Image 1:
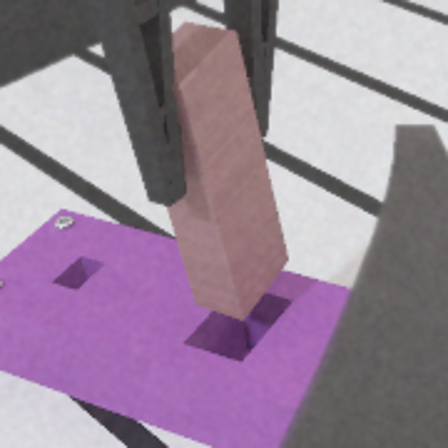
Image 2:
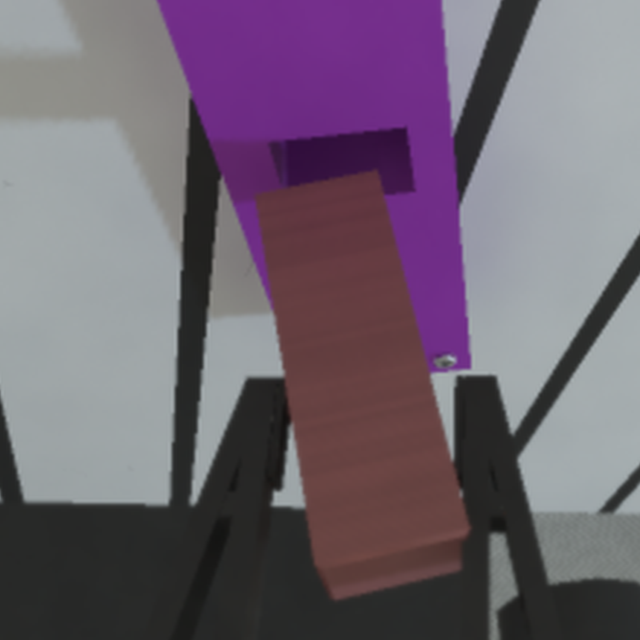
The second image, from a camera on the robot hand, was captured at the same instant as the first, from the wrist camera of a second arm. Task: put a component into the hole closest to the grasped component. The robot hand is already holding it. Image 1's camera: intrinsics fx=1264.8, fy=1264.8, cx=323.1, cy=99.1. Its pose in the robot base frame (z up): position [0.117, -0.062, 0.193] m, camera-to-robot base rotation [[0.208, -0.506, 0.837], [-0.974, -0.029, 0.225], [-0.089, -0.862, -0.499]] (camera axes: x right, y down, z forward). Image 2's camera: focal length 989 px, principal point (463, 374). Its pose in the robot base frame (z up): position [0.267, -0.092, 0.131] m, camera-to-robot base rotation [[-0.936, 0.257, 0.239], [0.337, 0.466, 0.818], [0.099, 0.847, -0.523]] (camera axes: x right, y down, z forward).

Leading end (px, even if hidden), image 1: (243, 284)
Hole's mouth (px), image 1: (239, 321)
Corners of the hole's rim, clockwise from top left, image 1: (237, 284), (293, 300), (241, 362), (182, 343)
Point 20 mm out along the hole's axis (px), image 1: (227, 245)
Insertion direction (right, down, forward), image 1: [0.09, 0.86, 0.50]
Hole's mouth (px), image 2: (344, 168)
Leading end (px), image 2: (321, 205)
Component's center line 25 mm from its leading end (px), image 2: (349, 336)
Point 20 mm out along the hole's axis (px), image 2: (349, 268)
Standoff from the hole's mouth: 7 mm
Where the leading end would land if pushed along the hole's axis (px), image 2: (320, 171)
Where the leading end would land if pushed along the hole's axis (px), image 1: (247, 310)

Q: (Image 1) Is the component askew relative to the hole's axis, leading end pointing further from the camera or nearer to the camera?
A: Further

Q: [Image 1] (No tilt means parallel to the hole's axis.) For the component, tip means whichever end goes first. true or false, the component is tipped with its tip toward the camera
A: false

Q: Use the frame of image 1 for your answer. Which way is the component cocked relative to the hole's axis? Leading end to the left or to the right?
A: Right

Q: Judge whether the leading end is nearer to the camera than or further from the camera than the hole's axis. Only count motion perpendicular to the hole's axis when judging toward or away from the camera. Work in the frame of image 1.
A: Further

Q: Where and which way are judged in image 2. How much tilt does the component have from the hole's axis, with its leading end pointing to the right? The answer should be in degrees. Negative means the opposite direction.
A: -7

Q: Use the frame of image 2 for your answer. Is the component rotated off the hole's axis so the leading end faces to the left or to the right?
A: Left

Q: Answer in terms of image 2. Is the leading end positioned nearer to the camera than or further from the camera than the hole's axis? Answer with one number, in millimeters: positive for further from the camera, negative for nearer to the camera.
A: 1
